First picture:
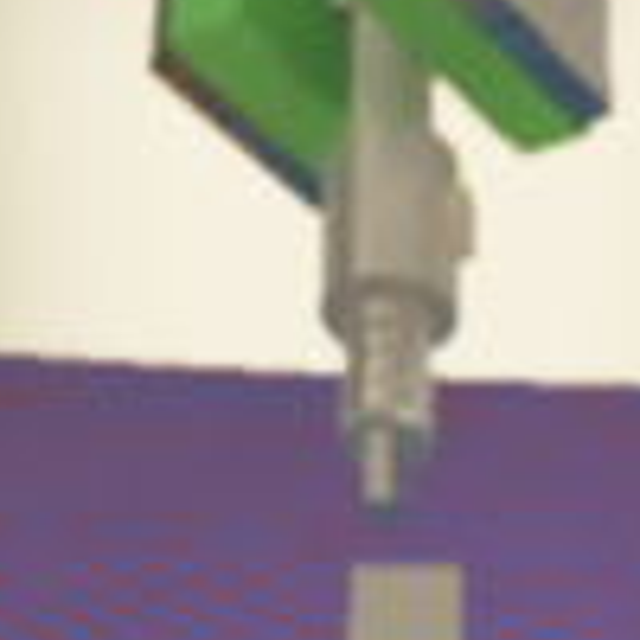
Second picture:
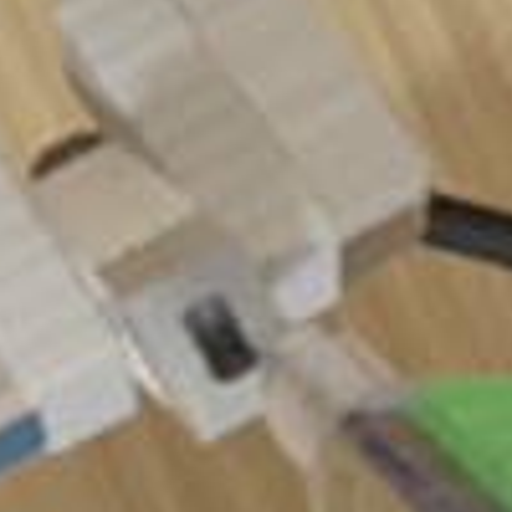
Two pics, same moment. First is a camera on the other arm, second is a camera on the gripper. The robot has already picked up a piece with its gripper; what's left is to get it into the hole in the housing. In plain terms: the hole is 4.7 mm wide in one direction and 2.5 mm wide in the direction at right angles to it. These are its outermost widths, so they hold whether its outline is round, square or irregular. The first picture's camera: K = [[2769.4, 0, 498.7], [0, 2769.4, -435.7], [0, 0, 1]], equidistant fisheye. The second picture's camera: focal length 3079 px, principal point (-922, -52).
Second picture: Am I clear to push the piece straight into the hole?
No. Tilt the piece's back end 5° left and 8° up in the image, pivoting on its leading end. Turn it 7° counterclockwise, as seen from its back end. Shift the piece 1.4 mm left and 0.8 mm down in the image. Then push it straight in.
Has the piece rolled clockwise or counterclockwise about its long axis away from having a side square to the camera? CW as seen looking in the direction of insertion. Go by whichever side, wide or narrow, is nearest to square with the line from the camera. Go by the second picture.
Clockwise
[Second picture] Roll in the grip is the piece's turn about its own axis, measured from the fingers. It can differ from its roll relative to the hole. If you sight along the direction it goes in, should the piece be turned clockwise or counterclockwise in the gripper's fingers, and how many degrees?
Clockwise, 24 degrees
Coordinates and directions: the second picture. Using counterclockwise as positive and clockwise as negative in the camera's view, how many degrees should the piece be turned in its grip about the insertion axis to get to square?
-24°
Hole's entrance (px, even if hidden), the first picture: (408, 586)
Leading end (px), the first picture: (384, 512)
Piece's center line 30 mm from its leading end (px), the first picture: (393, 136)
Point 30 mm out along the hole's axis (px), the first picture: (414, 167)
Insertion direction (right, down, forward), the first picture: [0.00, 0.79, -0.61]
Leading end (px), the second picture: (280, 353)
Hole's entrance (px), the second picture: (221, 340)
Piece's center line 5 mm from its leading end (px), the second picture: (322, 395)
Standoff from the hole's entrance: 5.0 mm
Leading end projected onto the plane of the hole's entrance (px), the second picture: (248, 326)
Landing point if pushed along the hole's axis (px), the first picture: (383, 586)
